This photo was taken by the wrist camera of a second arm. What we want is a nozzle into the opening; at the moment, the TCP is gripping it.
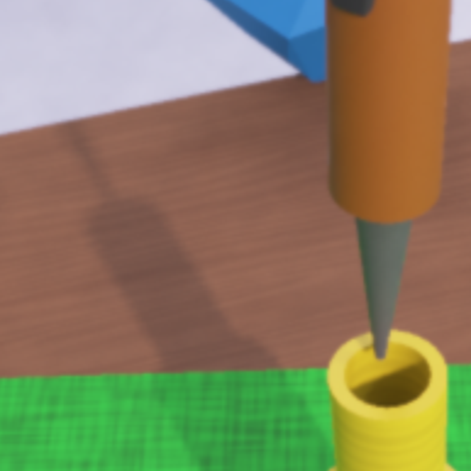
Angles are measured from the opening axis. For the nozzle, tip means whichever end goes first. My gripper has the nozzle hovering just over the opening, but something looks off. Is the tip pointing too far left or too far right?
Too far left.
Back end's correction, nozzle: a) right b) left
b
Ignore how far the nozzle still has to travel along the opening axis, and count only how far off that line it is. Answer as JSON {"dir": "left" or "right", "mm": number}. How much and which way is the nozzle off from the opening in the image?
{"dir": "left", "mm": 1}
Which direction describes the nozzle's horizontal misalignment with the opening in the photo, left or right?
Left
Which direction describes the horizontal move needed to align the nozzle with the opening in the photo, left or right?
Right
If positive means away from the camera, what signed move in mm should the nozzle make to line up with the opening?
-2 mm
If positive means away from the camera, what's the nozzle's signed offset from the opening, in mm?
+2 mm
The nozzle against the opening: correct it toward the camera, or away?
toward the camera
